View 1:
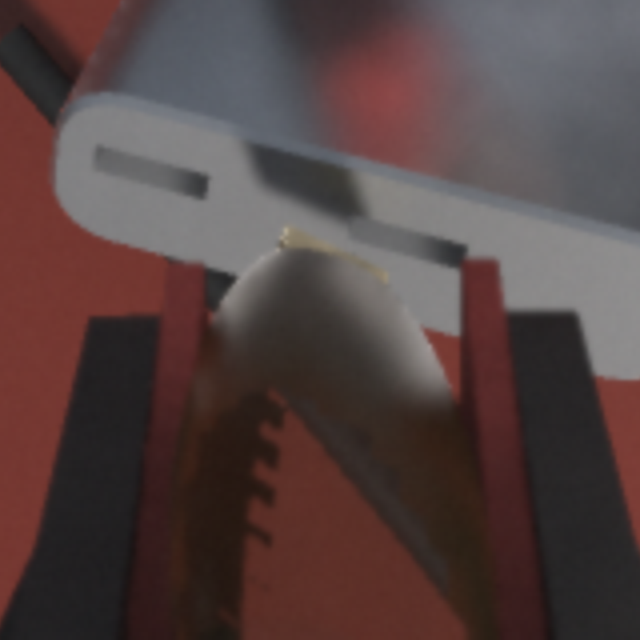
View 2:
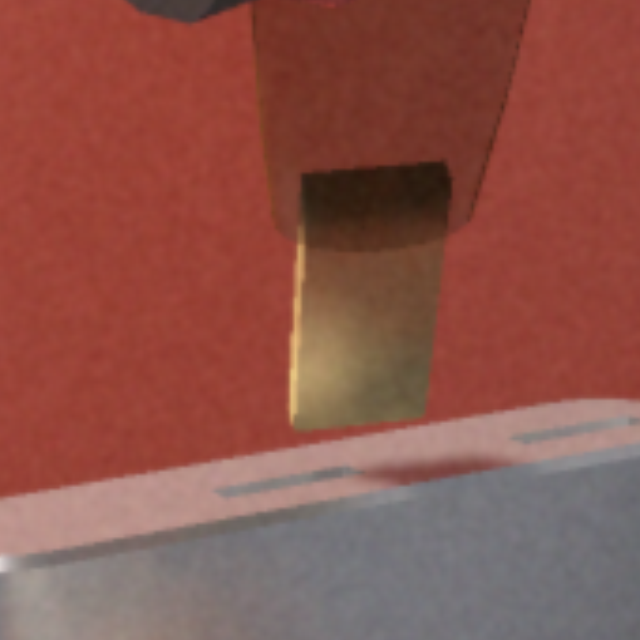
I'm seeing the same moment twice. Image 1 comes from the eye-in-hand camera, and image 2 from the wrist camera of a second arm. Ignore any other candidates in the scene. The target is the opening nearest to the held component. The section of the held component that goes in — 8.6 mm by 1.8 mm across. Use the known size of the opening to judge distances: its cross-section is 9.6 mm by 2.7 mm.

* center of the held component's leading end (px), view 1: [332, 257]
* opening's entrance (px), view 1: [407, 242]
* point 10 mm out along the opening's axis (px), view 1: [380, 332]
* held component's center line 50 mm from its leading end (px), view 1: [333, 426]
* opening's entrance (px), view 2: [287, 481]
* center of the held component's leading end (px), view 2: [356, 415]
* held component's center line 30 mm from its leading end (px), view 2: [388, 37]
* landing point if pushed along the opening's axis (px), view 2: [360, 467]
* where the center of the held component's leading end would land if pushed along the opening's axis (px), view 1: [342, 228]
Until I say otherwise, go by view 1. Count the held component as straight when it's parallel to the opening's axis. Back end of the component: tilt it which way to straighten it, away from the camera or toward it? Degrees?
Away from the camera, 35°
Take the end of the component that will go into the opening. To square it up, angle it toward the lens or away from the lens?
Toward the lens
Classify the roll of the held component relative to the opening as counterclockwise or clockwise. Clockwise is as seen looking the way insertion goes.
clockwise
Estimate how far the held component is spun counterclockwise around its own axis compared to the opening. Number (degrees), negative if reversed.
-13
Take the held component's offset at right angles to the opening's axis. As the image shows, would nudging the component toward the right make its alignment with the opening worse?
No
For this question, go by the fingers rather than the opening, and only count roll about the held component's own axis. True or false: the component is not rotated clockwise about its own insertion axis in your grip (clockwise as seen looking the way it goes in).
False
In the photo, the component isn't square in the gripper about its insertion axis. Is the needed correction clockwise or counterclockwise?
Counterclockwise
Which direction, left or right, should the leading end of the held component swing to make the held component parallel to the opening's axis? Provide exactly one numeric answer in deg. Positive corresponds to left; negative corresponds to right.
-4
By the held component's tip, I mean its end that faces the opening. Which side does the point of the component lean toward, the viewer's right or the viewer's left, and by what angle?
The viewer's left, 4°
